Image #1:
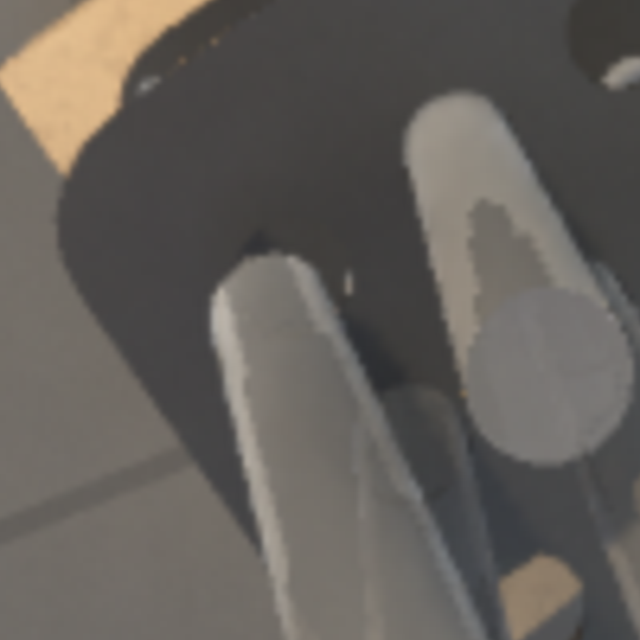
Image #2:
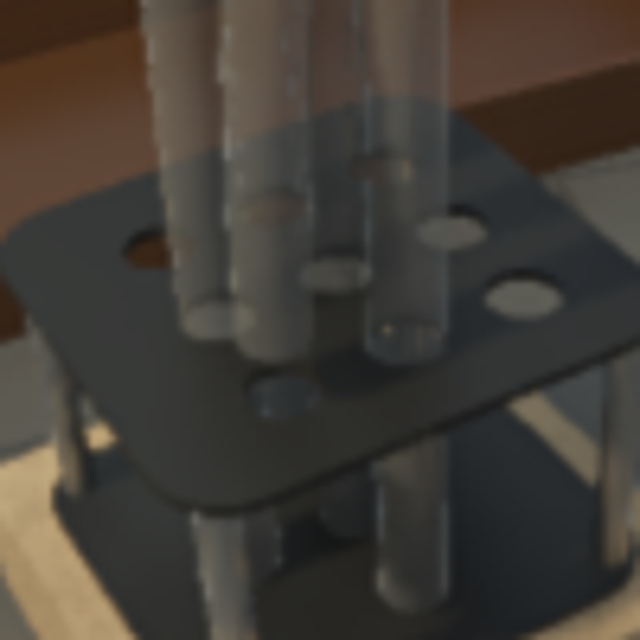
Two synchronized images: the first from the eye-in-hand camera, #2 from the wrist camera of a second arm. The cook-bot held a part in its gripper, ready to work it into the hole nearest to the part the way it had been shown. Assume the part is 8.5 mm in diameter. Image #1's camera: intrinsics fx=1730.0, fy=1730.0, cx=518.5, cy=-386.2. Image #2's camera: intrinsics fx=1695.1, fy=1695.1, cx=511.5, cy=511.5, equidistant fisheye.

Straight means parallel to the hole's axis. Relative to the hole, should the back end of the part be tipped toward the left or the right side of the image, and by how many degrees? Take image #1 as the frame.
Toward the left side, 8 degrees
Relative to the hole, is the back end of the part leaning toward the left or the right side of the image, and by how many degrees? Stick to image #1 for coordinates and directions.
Toward the right side, 8 degrees
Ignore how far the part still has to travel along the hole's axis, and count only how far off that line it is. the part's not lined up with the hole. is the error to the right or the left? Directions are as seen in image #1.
to the left
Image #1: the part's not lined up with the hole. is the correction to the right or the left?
to the right
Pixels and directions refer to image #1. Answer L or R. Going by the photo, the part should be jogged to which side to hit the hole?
R
